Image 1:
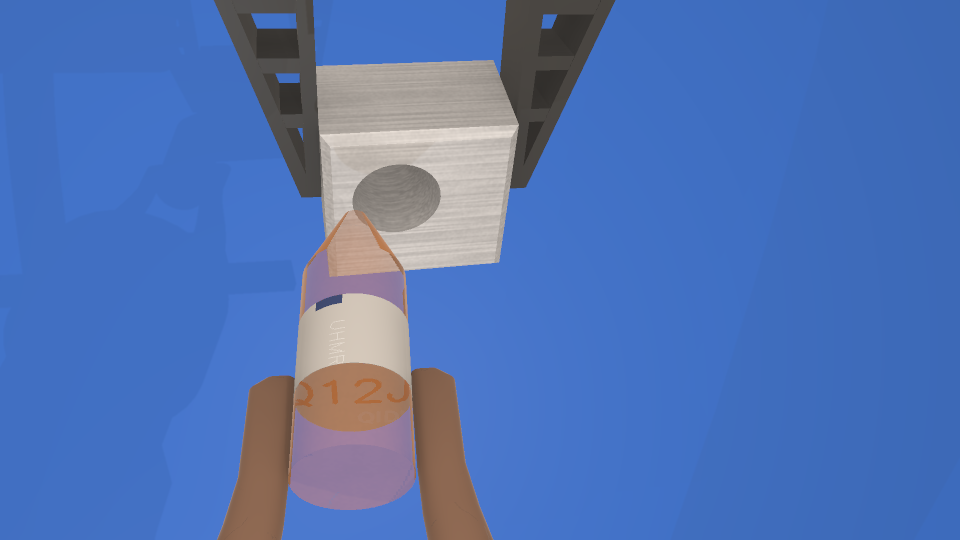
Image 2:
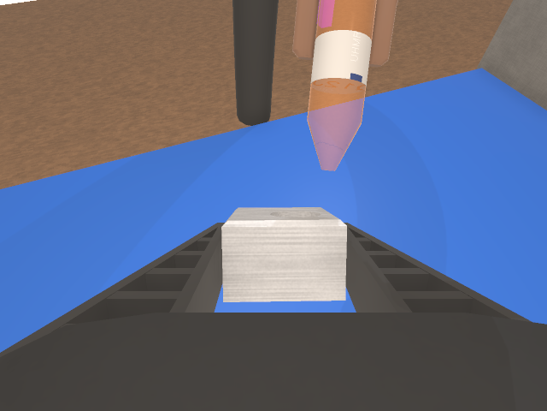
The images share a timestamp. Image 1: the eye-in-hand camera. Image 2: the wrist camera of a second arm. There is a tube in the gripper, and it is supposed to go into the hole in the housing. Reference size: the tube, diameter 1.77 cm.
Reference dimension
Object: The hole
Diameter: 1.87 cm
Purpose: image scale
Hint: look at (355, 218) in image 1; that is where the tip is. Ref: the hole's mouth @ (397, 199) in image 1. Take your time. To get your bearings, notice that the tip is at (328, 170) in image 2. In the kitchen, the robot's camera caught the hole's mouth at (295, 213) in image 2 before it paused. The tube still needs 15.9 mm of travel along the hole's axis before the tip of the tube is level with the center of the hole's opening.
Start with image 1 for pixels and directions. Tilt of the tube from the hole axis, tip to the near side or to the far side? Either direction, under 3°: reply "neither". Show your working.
If it were straight, the tube would be seen about 42° from end-on
It's seen about 42° from end-on
Its rear end leans 42 - 42 = 0°
Answer: neither

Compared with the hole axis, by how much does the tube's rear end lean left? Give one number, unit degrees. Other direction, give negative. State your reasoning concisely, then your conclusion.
Tip at (355, 218)
50 mm back along its center line: (353, 452)
If it were straight, that would be at (388, 449)
The difference has a component of 35.1 px left
At about 7.03 px/mm, that's 35.1 / 7.03 = 5.0 mm
Its rear end leans asin(5.0 / 50) = 6° that way, so its tip points right
Answer: 6

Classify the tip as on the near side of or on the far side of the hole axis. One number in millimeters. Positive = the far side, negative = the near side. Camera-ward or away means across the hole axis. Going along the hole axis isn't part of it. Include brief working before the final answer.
Image 1: tip at (355, 218), hole at (397, 199)
Image 2: tip at (328, 170), hole at (295, 213)
Let g be the gap along the axis, d the offset away from image 1's camera, and s the offset to the right in image 1
s ≈ -8.8 mm
In image 1 it looks 2.0 mm out along the axis: 0.66 g + 0.75 d + 0.03 s = 2.0
In image 2 it looks 14.6 mm out along the axis: 0.99 g + 0.13 d - 0.03 s = 14.6
Solving: g = 15.9 mm, d = -11.0 mm
Answer: -11.0
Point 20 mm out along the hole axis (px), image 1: (410, 266)
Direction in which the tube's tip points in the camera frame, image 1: [-0.10, -0.71, 0.69]
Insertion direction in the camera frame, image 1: [-0.20, -0.71, 0.68]
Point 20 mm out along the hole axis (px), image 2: (295, 159)
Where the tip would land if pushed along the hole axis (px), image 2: (327, 217)
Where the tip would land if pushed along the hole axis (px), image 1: (347, 165)

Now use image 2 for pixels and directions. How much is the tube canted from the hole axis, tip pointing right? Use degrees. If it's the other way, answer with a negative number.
-6

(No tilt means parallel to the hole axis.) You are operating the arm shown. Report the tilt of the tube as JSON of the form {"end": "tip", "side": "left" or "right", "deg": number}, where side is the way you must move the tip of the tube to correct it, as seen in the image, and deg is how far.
{"end": "tip", "side": "right", "deg": 6}
